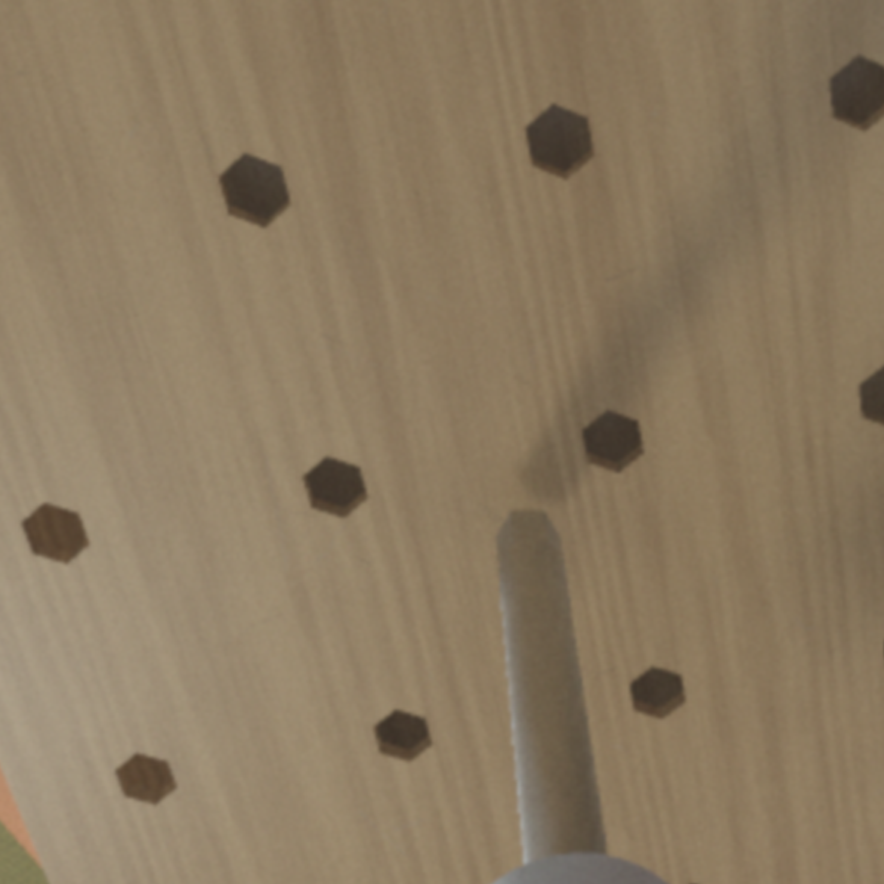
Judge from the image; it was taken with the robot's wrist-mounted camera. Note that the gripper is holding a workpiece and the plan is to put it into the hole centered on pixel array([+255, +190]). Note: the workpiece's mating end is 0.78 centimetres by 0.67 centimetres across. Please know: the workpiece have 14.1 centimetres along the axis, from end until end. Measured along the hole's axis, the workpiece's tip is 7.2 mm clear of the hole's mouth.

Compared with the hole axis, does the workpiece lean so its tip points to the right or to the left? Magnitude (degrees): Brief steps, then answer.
Tip at (527, 535)
50 mm back along its center line: (552, 738)
If it were straight, that would be at (541, 741)
The difference has a component of 10.4 px to the right
At about 9.95 px/mm, that's 10.4 / 9.95 = 1.0 mm
Its rear end leans asin(1.0 / 50) = 1° that way, so its tip points to the left
=> 1° left
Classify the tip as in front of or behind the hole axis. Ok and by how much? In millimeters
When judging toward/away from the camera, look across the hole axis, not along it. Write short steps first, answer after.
Tip at (527, 535), hole at (255, 190)
Gap along the axis ≈ 7.2 mm
Pushed straight in, it lands at (526, 510)
Its miss has a component of 281.4 px away from the viewer
Scale that way ≈ 8.43 px/mm
Offset = 281.4 / 8.43 = 33.4 mm
=> 33.4 mm behind
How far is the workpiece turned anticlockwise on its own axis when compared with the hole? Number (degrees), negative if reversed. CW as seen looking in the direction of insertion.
21
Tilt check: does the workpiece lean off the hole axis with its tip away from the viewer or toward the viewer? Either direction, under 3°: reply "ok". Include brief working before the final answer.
If it were straight, the workpiece would be seen about 24° from end-on
It's seen about 24° from end-on
Its rear end leans 24 - 24 = 0°
=> ok
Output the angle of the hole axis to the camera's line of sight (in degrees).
16
